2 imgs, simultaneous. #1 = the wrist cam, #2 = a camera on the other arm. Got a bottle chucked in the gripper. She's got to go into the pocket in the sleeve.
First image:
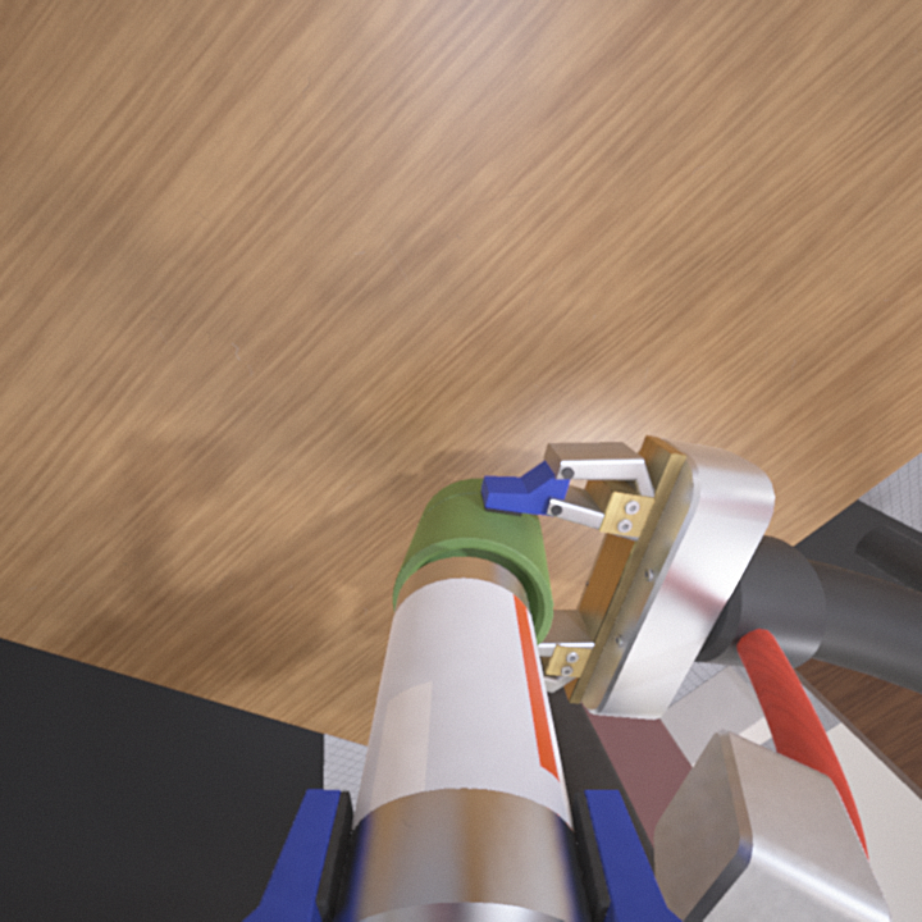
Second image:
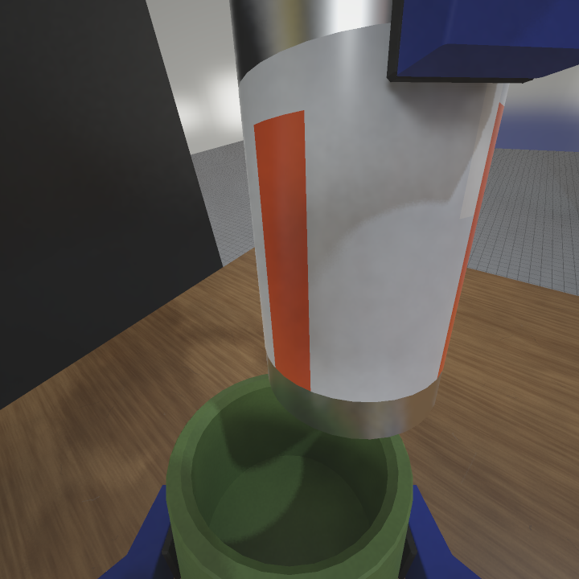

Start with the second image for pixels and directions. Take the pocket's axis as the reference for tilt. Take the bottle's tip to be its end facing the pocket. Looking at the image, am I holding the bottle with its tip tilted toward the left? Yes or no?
No
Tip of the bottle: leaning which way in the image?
Right
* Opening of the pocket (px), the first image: (471, 608)
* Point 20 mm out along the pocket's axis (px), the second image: (289, 370)
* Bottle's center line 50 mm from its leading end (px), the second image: (357, 150)
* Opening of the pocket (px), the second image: (289, 438)
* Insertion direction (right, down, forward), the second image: [0.00, 0.96, 0.29]
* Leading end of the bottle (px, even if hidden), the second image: (346, 372)
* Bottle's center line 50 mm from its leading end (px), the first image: (462, 794)
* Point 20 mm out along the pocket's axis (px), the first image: (466, 653)
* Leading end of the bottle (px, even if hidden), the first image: (462, 605)
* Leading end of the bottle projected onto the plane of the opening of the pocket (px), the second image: (342, 424)
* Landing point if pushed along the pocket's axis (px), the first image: (467, 572)
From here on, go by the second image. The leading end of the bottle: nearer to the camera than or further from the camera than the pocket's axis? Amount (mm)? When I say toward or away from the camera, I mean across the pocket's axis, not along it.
Further, 6.5 mm
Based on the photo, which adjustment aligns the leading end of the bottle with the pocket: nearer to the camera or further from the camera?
Nearer
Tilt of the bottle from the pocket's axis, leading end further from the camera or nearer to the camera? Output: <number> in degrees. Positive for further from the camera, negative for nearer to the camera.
6.7
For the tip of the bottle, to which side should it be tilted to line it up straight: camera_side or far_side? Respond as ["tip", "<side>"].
["tip", "camera_side"]
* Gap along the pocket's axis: 16.4 mm
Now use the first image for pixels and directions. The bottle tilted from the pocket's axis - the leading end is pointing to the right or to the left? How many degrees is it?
Left, 6.1°
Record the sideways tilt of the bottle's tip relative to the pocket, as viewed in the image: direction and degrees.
Left, 6.1°
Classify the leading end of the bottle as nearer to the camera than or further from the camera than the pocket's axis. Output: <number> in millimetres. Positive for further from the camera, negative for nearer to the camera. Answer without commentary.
-15.0
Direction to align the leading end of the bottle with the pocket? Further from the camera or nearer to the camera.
Further
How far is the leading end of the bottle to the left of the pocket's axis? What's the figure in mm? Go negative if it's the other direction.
3.1
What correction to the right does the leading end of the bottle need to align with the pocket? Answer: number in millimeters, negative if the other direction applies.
3.1
